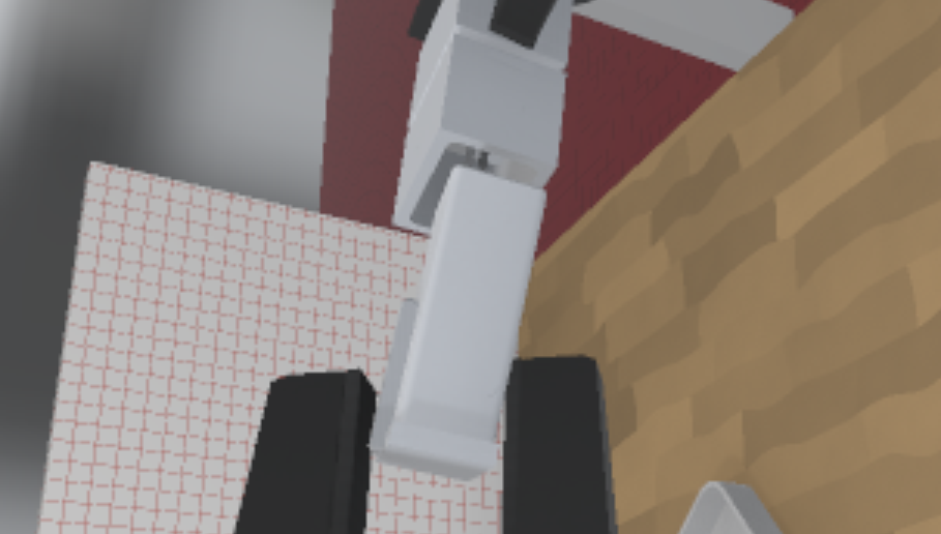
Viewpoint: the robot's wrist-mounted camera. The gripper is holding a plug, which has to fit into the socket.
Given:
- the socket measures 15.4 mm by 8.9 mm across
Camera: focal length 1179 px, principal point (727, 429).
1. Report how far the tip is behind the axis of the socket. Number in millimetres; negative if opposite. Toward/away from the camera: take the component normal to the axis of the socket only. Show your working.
Tip at (489, 200), socket at (471, 196)
Gap along the axis ≈ 3.9 mm
Pushed straight in, it lands at (493, 167)
Its miss has a component of 32.5 px toward the viewer
Scale that way ≈ 5.94 px/mm
Offset = 32.5 / 5.94 = 5.5 mm
Answer: -5.5
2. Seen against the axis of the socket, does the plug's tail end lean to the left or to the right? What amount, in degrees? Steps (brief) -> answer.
Tip at (489, 200)
20 mm back along its center line: (444, 405)
If it were straight, that would be at (465, 391)
The difference has a component of 19.2 px to the left
At about 11.49 px/mm, that's 19.2 / 11.49 = 1.7 mm
Its tail end leans asin(1.7 / 20) = 5° that way, so its tip points to the right
Answer: Left, 5°
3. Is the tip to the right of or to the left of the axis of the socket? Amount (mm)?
Right, 1.7 mm
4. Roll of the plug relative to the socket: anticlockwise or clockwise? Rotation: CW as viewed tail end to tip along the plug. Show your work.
Across its tip, its midline runs from (444, 188) to (533, 213)
Matched to the socket, that would run from (445, 186) to (532, 214)
So it's rolled about 6° anticlockwise
Answer: Anticlockwise
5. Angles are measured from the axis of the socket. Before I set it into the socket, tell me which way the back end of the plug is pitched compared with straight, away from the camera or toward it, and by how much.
Away from the camera by 15°
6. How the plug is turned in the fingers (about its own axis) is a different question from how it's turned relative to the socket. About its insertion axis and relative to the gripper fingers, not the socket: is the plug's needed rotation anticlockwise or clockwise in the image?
anticlockwise
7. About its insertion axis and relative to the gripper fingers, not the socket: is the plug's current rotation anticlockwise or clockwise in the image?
clockwise
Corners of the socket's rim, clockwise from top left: (449, 140), (540, 169), (490, 245), (407, 221)
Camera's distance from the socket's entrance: 12.2 cm
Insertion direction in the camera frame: [0.02, -0.91, 0.41]
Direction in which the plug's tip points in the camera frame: [0.17, -0.97, 0.19]
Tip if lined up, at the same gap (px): (467, 229)
